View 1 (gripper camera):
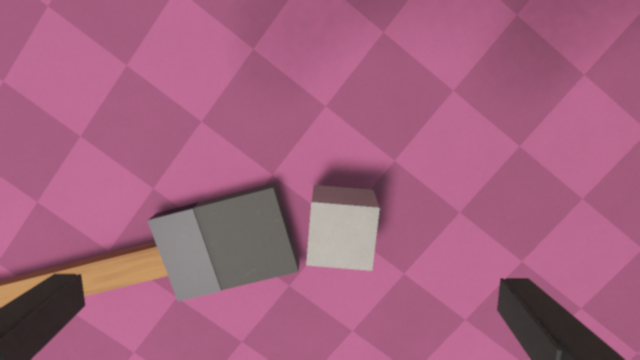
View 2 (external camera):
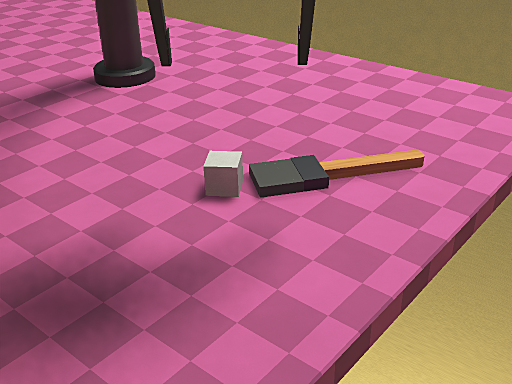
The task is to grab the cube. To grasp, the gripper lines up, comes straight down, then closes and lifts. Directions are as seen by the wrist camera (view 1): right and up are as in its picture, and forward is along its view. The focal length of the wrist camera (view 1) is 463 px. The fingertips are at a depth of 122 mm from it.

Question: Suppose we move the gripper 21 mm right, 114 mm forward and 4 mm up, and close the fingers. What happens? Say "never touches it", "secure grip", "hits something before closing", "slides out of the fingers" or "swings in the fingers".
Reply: secure grip
